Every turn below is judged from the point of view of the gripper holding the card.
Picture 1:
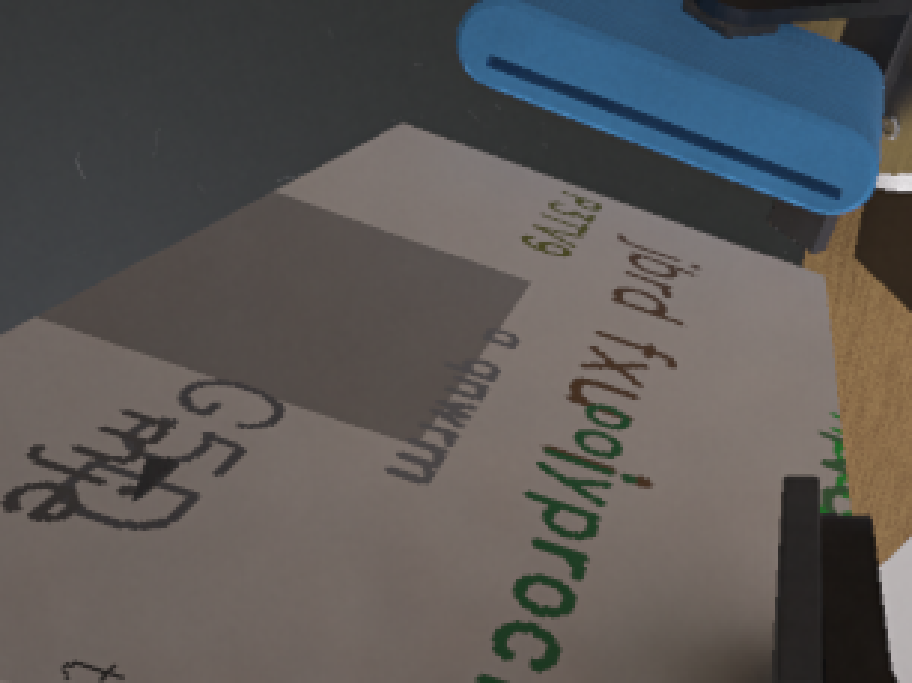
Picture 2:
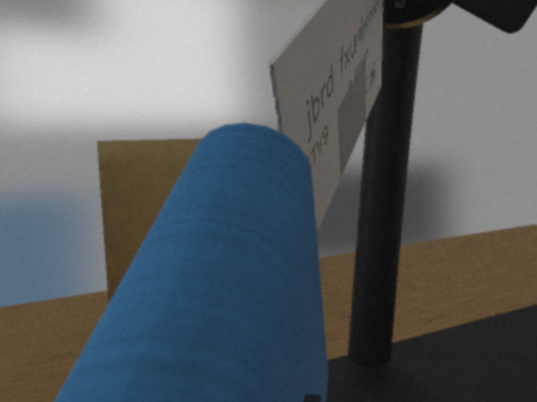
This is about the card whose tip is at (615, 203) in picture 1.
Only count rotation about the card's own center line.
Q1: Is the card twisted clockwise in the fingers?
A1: yes
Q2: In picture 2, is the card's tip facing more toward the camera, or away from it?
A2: toward
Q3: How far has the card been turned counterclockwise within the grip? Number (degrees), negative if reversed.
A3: -18
